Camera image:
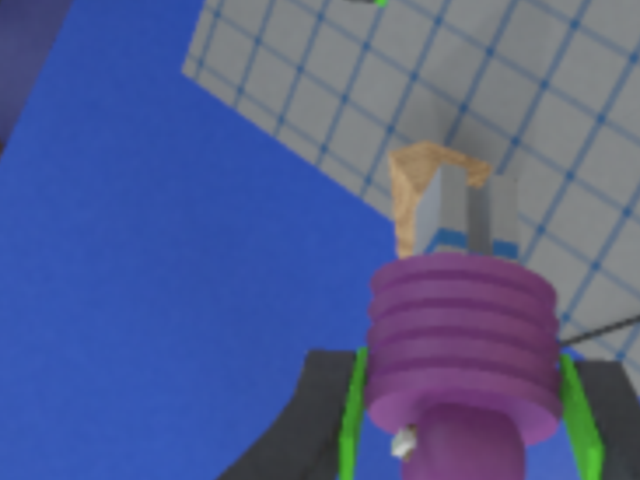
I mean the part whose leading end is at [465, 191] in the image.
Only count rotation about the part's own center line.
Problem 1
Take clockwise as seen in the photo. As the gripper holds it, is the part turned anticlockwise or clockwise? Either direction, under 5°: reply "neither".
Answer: clockwise

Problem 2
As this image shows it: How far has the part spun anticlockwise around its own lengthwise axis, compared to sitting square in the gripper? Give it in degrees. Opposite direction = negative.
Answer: -18

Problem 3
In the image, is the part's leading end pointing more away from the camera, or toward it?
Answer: away
